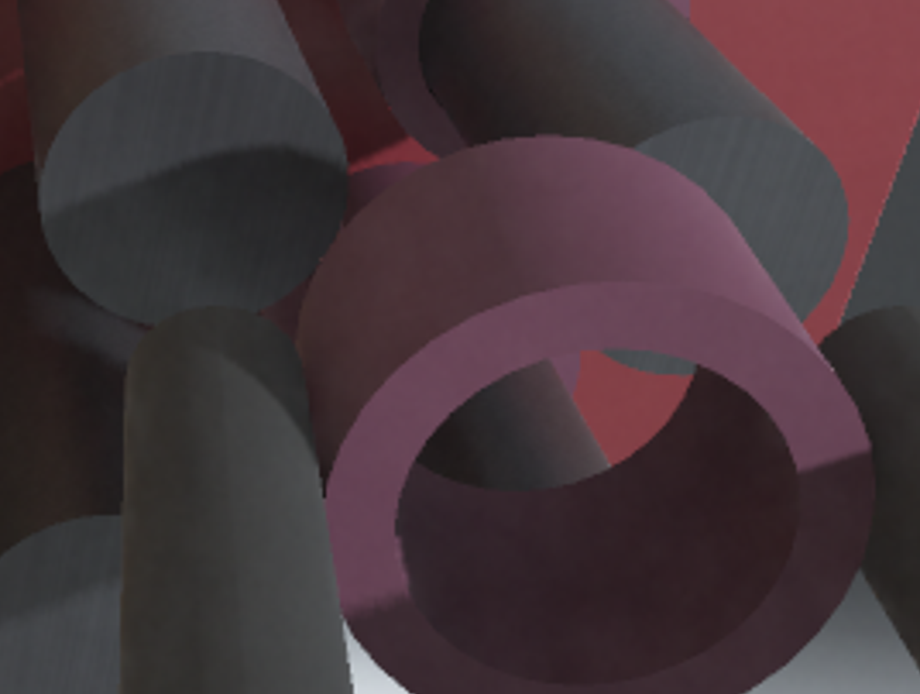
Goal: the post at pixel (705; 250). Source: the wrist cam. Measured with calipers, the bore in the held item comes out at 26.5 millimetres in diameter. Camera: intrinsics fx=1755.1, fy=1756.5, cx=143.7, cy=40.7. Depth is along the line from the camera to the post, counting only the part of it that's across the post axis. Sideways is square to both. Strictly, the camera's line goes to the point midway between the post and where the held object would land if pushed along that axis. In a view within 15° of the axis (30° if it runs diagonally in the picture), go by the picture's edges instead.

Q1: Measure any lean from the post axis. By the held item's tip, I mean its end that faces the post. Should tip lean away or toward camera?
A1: toward
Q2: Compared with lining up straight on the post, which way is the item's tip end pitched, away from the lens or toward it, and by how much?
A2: Away from the lens, 5°
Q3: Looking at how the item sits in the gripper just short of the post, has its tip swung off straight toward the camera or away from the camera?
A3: Its tip has swung 5° away from the camera.
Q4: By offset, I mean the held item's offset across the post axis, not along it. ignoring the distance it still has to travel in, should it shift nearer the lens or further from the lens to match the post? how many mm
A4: further from the lens, 13.5 mm
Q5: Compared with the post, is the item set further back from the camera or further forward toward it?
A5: Further forward
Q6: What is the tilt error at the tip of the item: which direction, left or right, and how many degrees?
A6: Right, 4°
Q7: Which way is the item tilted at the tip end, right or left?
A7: Right
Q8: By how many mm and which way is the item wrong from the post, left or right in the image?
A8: 16.3 mm left
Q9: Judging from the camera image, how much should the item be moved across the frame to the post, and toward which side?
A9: 16.3 mm toward the right
